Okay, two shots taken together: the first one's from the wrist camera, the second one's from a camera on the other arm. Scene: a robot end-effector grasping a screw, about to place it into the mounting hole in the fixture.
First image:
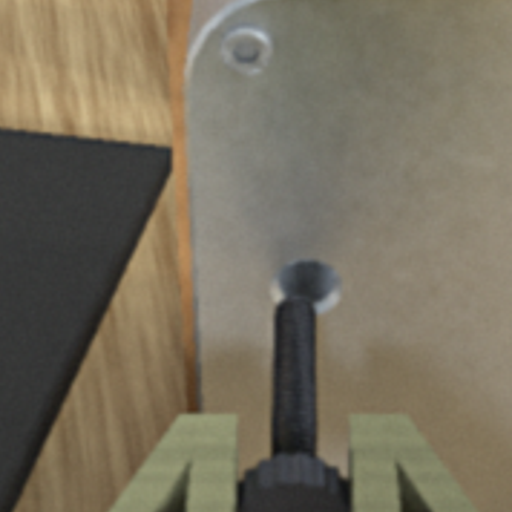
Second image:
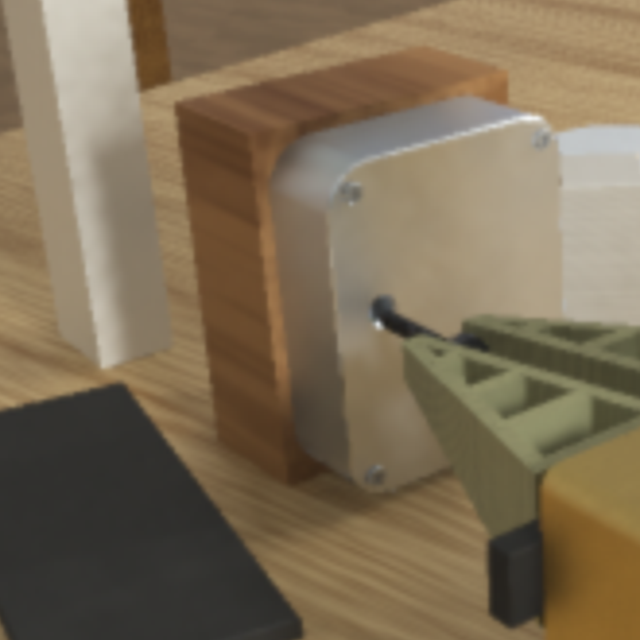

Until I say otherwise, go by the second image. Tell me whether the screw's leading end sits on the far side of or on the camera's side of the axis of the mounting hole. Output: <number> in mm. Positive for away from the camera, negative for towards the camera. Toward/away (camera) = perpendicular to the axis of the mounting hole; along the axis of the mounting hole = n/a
-0.5
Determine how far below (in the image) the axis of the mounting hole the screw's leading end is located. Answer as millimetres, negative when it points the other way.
+1.0
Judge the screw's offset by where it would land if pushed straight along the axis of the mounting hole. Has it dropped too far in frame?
Yes
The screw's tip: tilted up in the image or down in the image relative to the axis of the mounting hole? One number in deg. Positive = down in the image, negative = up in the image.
0
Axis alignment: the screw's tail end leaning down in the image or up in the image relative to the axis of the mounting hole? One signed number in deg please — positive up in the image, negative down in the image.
0
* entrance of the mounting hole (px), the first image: (306, 287)
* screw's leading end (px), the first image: (295, 310)
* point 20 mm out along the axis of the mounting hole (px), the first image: (307, 435)
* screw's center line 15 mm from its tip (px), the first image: (294, 422)
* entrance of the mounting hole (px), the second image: (382, 310)
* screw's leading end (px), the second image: (387, 318)
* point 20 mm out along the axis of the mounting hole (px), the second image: (443, 341)
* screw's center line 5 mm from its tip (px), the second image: (401, 326)
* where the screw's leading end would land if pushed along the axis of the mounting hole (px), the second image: (378, 314)
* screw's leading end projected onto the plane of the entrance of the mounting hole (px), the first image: (295, 291)
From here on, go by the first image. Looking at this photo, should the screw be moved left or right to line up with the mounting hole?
It should be moved right.
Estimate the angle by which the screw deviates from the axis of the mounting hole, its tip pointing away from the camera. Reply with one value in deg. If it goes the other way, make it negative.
0
